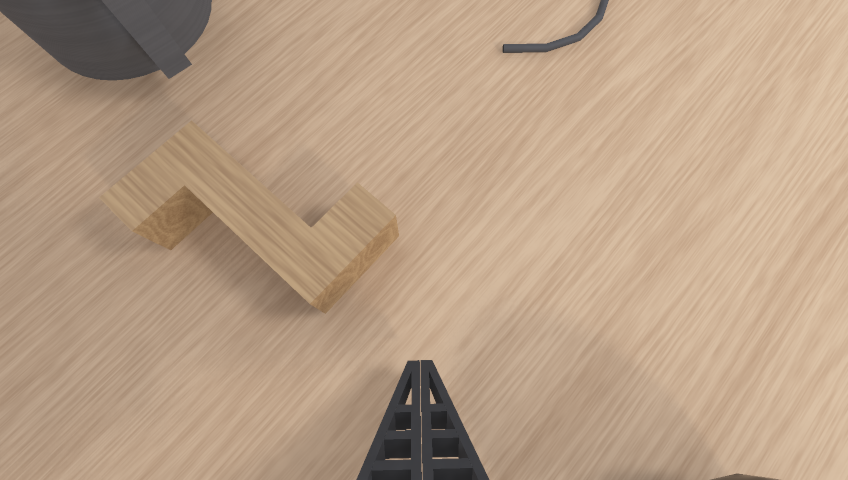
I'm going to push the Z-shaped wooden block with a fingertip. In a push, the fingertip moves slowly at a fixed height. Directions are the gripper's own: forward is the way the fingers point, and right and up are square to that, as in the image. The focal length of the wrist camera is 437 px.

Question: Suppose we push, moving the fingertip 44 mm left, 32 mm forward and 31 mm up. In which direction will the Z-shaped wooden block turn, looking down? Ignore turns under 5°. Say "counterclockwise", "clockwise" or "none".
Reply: none
